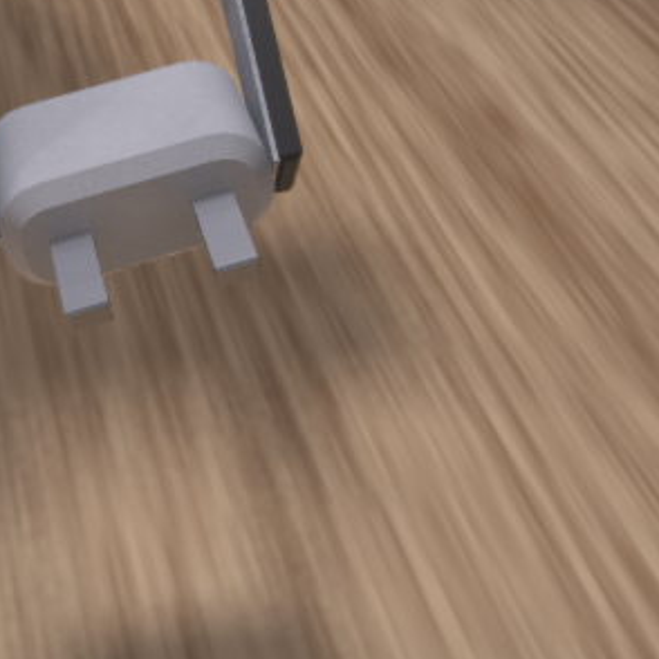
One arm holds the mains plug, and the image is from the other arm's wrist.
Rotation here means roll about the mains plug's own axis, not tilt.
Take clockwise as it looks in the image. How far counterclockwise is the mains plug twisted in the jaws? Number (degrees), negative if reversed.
5
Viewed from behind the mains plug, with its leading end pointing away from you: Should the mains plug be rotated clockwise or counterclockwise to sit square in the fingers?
Counterclockwise
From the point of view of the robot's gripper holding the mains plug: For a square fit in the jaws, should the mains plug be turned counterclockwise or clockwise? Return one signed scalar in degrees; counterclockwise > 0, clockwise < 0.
5
